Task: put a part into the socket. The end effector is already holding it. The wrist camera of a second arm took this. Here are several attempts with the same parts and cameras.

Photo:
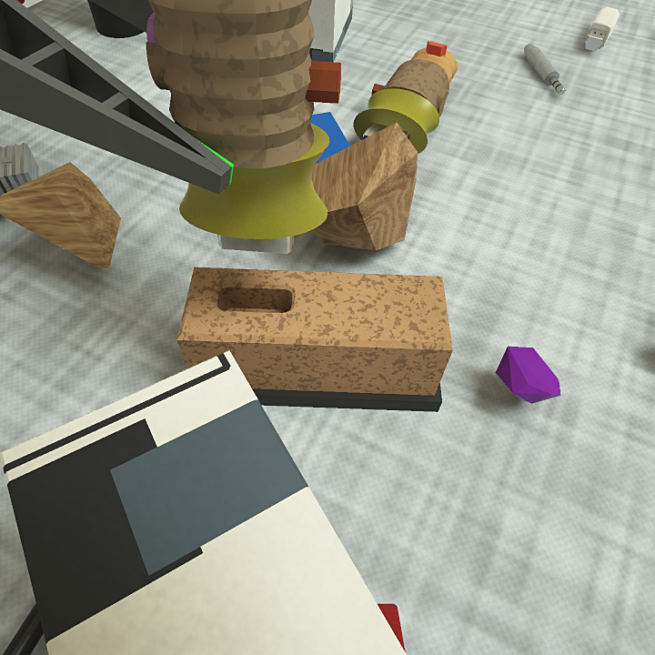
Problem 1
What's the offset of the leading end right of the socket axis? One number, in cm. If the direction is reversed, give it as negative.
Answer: 0.24

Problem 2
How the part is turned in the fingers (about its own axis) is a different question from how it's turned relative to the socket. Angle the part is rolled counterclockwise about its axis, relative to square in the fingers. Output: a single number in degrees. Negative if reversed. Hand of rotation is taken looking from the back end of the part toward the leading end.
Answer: 25

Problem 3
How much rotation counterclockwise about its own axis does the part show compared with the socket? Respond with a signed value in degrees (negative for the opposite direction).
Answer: -4
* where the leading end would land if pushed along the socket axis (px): (263,297)
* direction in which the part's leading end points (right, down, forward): [-0.02, 0.64, 0.77]

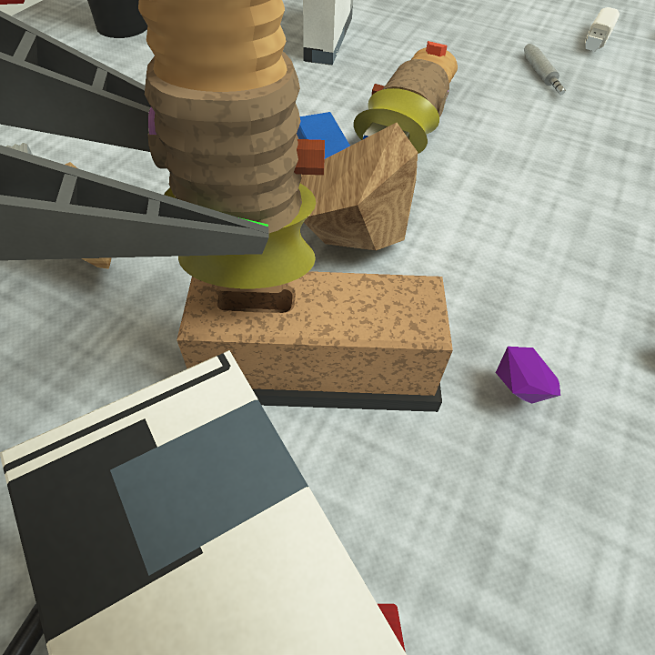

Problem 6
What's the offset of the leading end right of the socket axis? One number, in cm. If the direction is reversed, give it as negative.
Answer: -0.06

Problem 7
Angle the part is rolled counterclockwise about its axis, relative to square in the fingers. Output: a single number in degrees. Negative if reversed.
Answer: -7

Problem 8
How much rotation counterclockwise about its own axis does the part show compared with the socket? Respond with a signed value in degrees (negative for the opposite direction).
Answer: 0
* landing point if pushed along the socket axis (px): (252,298)
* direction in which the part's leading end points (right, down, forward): [-0.02, 0.58, 0.81]

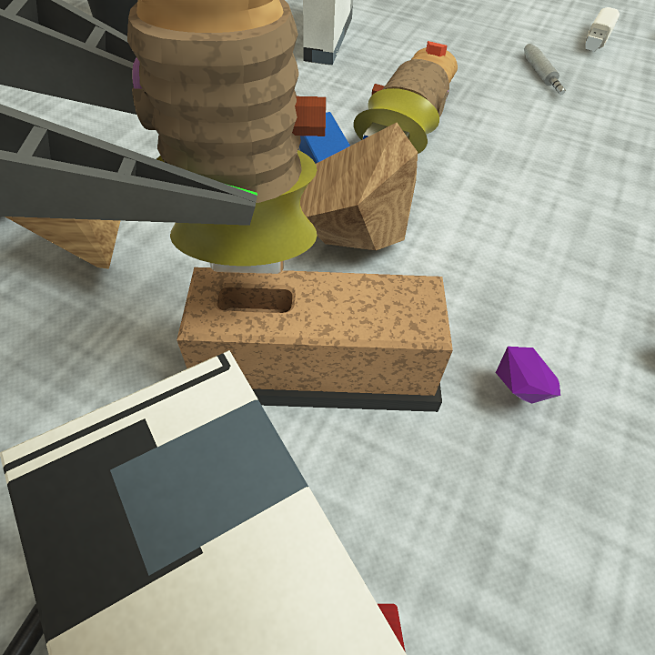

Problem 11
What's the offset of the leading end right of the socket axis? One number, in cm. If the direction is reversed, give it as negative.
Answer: -0.05

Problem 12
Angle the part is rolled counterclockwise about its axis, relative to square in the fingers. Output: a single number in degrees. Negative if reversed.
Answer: 0

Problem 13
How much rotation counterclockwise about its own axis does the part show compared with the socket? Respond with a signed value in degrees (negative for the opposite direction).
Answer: 0
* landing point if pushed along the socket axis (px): (253,304)
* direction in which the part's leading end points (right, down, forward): [-0.01, 0.60, 0.80]

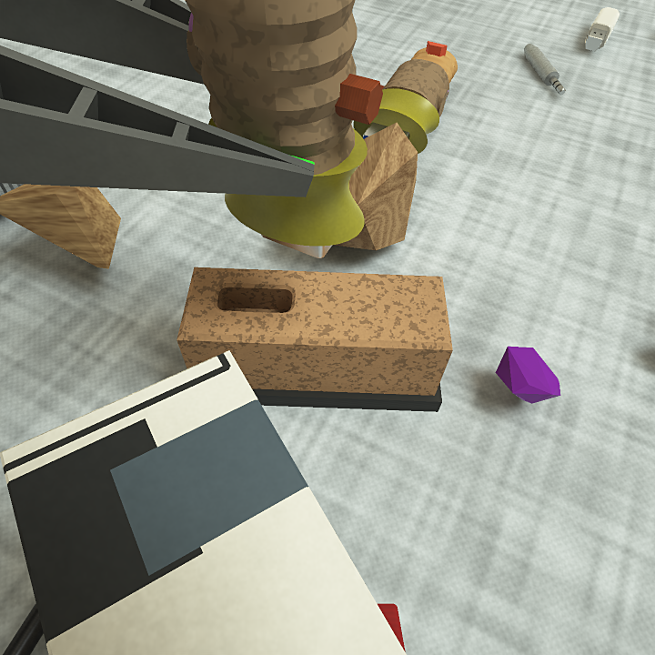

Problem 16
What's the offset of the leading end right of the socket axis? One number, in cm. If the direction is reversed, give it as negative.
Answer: 1.22

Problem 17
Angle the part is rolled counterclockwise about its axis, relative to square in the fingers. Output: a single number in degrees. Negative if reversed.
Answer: -27

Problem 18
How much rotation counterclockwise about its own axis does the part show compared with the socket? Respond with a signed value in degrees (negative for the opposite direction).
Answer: -27
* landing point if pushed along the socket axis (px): (297,300)
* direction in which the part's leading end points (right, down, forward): [0.03, 0.57, 0.82]

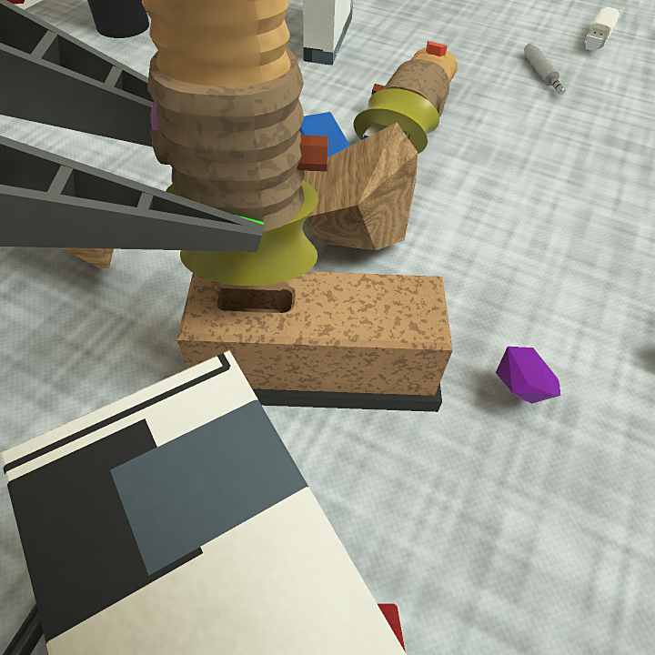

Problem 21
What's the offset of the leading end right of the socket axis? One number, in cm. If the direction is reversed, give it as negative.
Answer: 0.00

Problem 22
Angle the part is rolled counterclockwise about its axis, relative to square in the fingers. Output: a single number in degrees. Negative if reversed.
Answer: 0

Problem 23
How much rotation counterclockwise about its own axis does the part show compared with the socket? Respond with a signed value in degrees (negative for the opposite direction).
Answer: 0
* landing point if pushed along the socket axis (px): (254,297)
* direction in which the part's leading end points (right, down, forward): [-0.02, 0.58, 0.81]

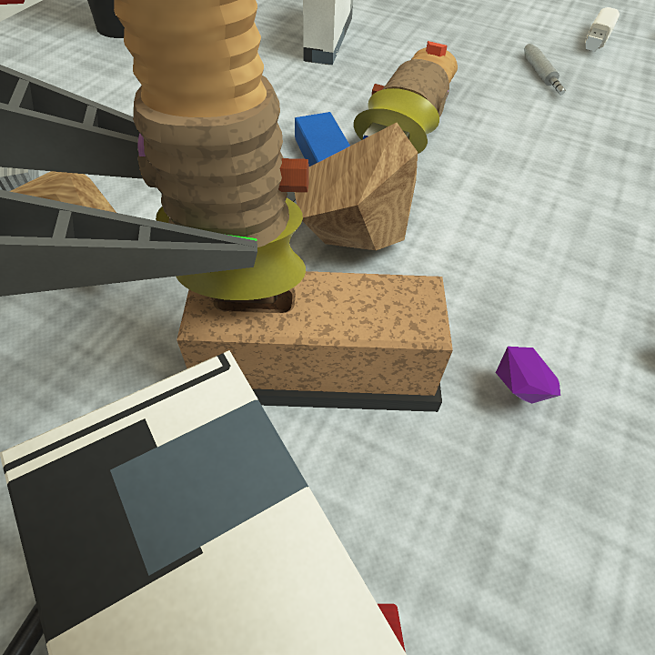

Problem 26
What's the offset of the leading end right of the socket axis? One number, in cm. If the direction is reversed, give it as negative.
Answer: -0.25

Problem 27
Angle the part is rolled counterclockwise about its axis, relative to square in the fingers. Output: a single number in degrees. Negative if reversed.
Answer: -10

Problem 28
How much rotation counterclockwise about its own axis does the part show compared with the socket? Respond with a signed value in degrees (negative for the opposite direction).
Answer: -2
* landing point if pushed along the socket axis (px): (245,296)
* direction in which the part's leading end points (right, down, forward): [0.01, 0.58, 0.81]

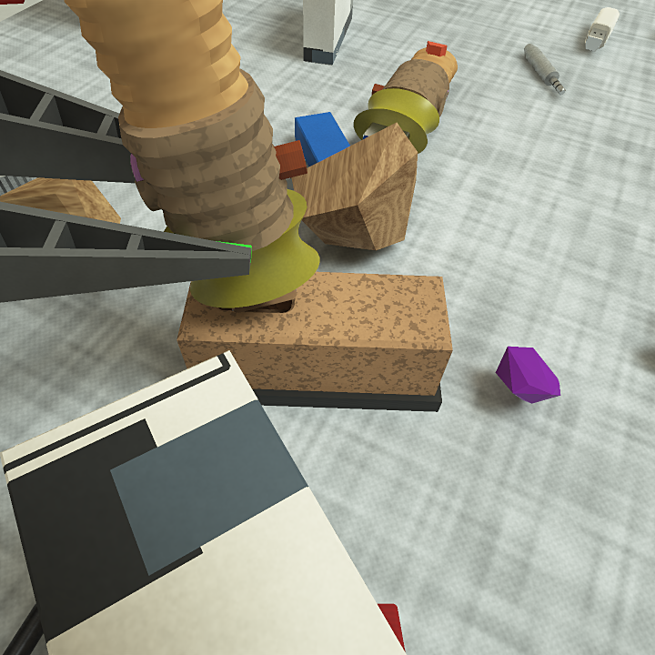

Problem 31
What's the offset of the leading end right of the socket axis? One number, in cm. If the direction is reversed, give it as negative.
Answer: 0.27

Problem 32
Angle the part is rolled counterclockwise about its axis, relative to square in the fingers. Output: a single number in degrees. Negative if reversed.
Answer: 12

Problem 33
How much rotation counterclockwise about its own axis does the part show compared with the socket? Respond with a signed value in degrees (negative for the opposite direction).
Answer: 12
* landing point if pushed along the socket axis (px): (265,302)
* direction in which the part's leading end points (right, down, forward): [0.16, 0.57, 0.81]

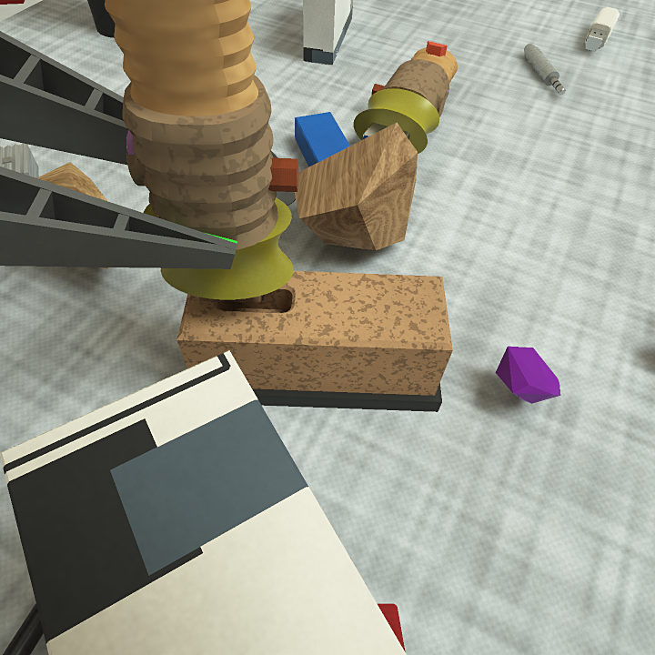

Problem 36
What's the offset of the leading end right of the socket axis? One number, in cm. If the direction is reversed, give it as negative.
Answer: -0.61

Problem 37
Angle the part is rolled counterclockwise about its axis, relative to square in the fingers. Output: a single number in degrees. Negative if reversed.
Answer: 0

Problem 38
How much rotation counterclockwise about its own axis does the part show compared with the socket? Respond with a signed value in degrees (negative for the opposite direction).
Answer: 0
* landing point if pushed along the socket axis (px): (232,296)
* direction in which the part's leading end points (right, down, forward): [-0.02, 0.58, 0.81]
